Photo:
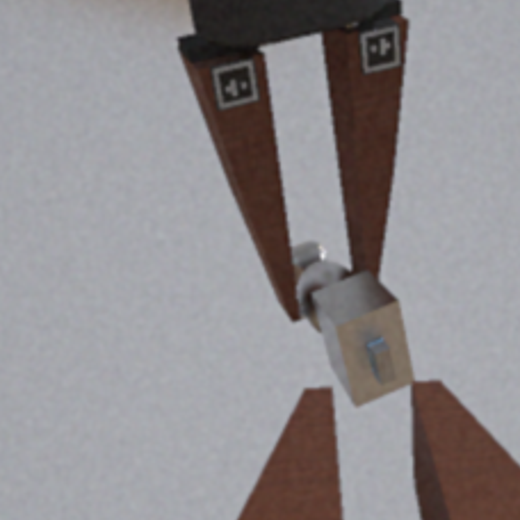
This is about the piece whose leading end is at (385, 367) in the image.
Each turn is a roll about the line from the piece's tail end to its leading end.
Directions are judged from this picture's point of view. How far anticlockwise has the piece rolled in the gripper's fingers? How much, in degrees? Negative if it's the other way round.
6
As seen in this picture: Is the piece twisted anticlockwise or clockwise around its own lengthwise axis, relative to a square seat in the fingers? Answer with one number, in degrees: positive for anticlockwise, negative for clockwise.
6
